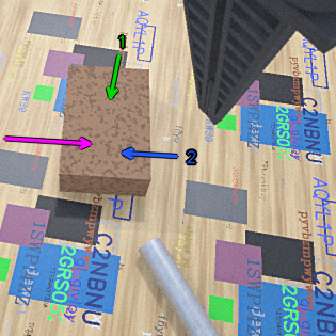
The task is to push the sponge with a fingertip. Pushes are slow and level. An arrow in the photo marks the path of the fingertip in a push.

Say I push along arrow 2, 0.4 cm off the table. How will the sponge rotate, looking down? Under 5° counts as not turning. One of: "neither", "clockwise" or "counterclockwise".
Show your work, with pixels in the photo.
The push goes from (176, 156) to (123, 152).
In the photo, it goes mostly left.
The center of mass is at (105, 128). Projected to the push's height, it's at (104, 135).
The push's line passes below the center of mass.
Pushing left, below the center of mass, turns it clockwise.
Answer: clockwise
